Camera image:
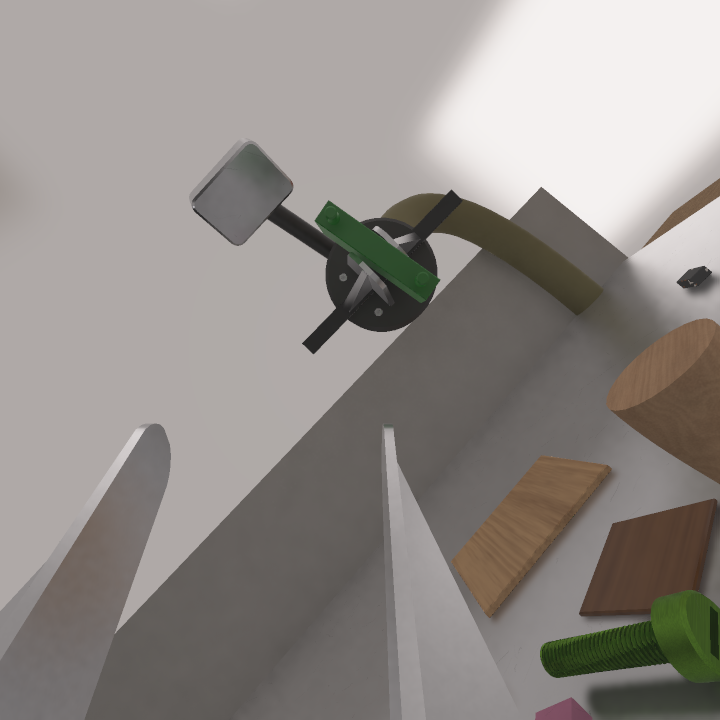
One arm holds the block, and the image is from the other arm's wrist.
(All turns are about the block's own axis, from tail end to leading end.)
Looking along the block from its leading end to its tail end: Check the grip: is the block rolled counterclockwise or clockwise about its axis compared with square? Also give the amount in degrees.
counterclockwise, 9 degrees
